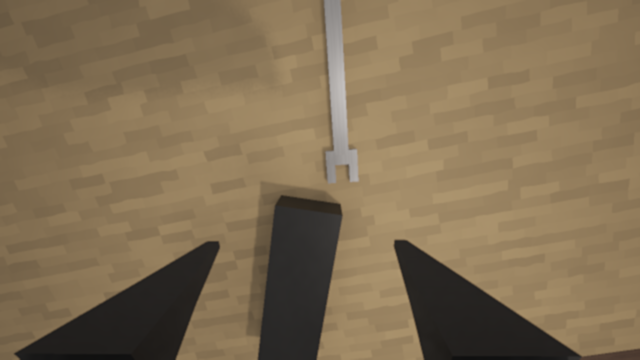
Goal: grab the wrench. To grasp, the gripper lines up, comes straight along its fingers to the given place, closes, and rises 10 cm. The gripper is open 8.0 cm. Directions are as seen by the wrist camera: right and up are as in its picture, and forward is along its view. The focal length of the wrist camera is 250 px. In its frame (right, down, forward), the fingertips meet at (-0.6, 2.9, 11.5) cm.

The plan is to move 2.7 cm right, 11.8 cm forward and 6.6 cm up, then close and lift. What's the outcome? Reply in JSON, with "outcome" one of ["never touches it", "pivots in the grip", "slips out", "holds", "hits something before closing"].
{"outcome": "never touches it"}
